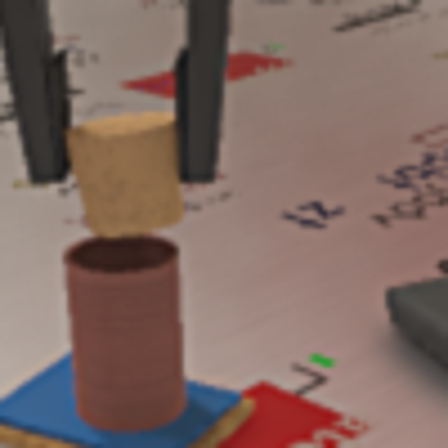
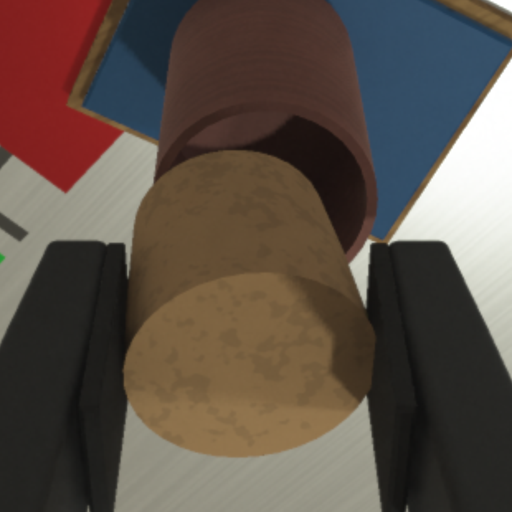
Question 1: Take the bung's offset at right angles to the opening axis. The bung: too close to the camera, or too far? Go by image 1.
Too close
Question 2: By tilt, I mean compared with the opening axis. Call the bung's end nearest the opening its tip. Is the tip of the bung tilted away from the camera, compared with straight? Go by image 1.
No
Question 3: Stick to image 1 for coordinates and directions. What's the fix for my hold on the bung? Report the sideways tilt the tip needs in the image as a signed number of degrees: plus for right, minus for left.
-5.4°
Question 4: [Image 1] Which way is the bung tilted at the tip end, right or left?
Right
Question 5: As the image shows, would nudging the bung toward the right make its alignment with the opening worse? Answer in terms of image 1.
Yes
